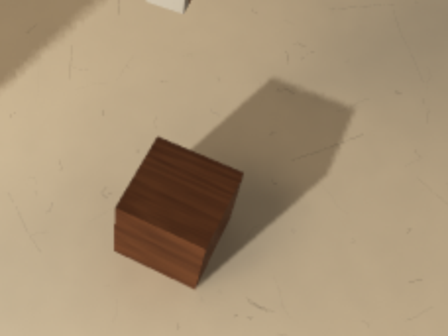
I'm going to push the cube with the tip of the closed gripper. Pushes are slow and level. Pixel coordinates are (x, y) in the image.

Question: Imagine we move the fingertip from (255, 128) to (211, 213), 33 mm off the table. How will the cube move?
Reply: It slides, and turns clockwise by about 35° (seen from above).
